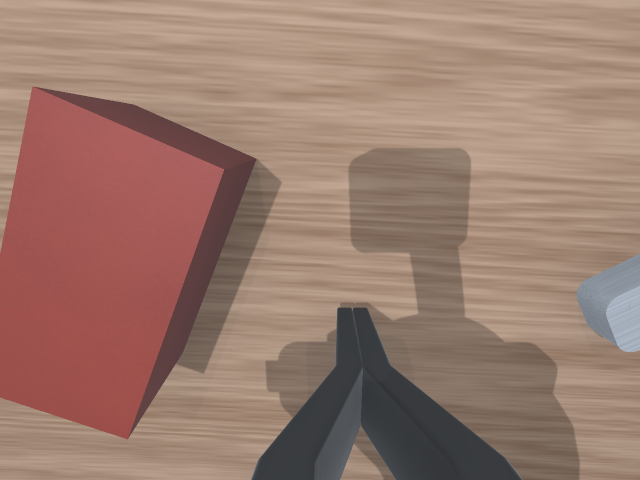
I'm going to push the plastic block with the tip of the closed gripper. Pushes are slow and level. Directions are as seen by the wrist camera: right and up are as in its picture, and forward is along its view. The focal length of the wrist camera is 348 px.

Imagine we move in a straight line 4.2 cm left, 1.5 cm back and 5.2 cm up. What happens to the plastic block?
It slides, and turns counterclockwise by about 25° (seen from above).

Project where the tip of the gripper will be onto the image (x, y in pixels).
(209, 168)
